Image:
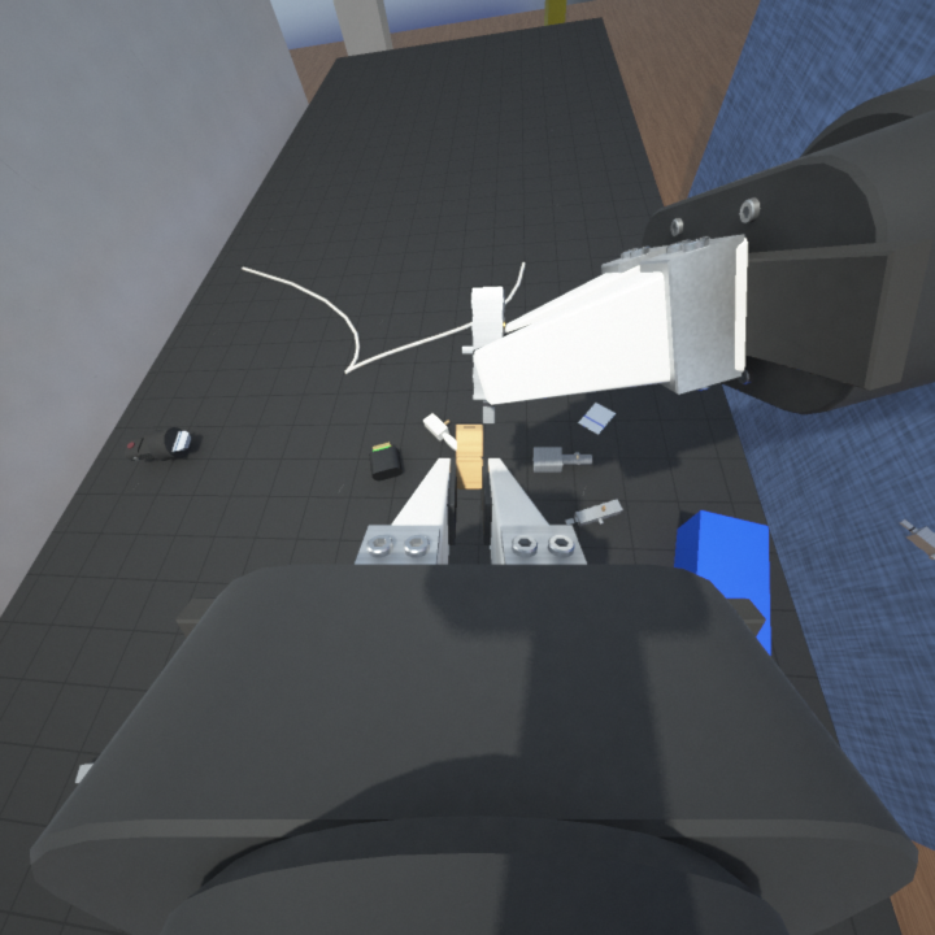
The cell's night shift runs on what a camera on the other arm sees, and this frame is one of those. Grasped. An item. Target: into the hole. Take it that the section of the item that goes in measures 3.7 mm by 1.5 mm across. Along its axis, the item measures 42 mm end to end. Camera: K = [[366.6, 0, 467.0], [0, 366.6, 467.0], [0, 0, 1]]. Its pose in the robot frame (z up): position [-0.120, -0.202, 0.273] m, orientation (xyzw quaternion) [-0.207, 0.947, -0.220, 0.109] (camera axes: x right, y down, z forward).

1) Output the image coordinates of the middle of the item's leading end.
(489, 422)
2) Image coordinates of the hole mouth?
(469, 427)
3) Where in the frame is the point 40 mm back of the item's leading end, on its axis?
(488, 295)
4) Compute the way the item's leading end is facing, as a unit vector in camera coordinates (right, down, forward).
[0.02, 0.93, 0.36]
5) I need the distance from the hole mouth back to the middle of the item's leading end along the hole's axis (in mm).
3 mm
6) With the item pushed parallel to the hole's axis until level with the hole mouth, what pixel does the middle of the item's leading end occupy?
(488, 430)
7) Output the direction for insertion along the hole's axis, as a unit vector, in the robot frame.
[-0.19, 0.59, -0.79]
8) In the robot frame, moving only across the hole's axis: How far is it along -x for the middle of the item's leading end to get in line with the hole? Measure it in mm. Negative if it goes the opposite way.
-8
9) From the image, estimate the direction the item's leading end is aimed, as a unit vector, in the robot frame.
[-0.23, 0.62, -0.75]
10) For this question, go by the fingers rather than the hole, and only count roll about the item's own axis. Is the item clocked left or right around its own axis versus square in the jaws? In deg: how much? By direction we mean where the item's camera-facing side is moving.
Unclear from this view: somewhere between 31° left and 25° right. I'd look again from closer, or from another side.
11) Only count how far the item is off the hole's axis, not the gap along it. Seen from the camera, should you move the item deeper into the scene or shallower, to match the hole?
Deeper
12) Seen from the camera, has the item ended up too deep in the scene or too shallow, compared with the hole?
Too shallow
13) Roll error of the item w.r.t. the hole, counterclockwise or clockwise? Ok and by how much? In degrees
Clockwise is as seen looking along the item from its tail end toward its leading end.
Hard to tell from this view: somewhere between 53° clockwise and 3° counterclockwise. I'd look again from closer, or from another side.
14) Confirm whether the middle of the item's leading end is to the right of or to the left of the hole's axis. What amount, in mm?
Right, 7 mm
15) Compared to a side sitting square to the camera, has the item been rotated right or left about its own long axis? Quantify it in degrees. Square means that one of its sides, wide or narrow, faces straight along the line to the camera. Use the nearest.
Can't tell exactly from this view: probably between 39° left and 17° right. A closer look or another angle would help.
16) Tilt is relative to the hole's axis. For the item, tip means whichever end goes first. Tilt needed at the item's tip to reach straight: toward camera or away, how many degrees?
Away, 4°
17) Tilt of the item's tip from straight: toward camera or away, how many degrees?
Toward, 4°
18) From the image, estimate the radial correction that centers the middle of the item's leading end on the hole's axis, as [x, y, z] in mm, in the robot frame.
[7.5, 0.5, -1.4]
